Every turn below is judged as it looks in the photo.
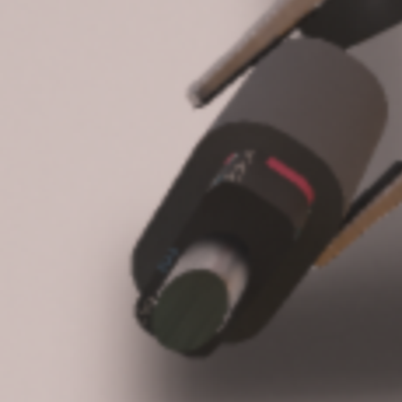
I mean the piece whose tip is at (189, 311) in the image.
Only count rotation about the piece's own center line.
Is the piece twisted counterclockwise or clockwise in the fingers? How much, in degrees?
Counterclockwise, 25°
